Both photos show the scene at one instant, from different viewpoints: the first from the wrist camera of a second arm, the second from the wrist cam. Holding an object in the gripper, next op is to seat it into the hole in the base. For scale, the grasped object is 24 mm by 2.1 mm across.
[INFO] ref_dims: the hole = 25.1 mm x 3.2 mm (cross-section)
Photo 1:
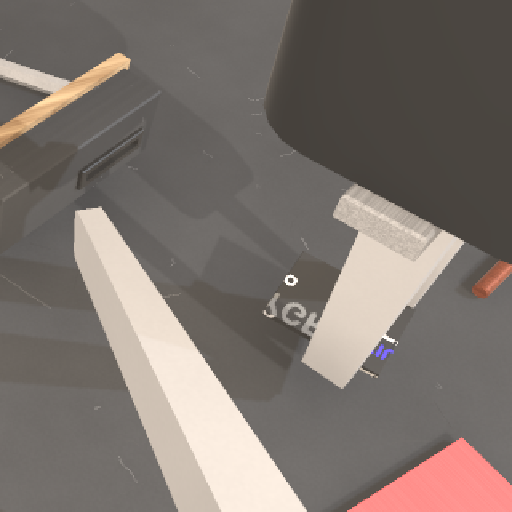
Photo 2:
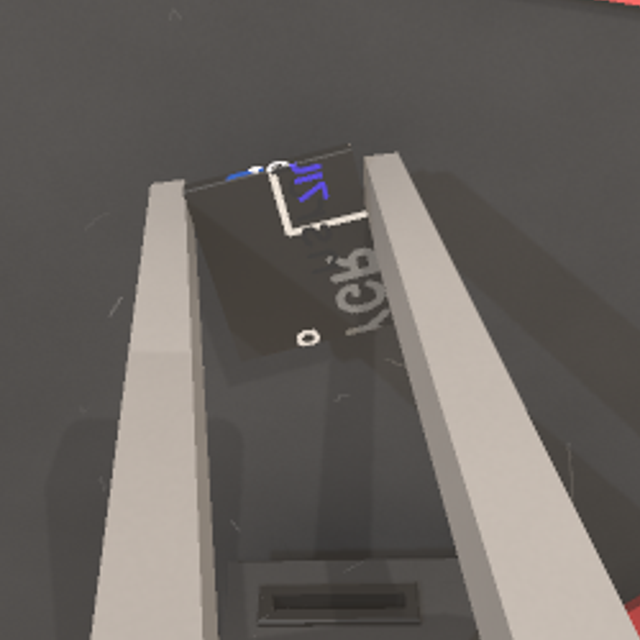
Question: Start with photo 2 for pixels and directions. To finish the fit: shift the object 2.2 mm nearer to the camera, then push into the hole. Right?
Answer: No. Tilt the object's tail end 9 degrees to the right, pivoting on its leading end. Turn it 8 degrees clockwise, as seen from its tail end. Then make that move, and slide it straight in.
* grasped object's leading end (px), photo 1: [282, 281]
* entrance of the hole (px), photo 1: [112, 159]
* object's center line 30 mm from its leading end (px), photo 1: [389, 339]
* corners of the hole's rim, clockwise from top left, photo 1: [87, 174], [138, 138], [136, 145], [85, 181]
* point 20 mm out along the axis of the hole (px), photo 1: [162, 193]
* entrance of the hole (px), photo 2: [338, 601]
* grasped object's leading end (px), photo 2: [315, 339]
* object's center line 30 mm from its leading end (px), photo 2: [269, 179]
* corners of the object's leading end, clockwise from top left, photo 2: [240, 353], [390, 316], [392, 325], [241, 362]
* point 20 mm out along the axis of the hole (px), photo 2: [332, 532]
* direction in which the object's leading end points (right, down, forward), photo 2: [0.23, 0.81, 0.53]
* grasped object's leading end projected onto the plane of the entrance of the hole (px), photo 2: [336, 591]
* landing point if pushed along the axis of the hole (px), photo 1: [111, 164]
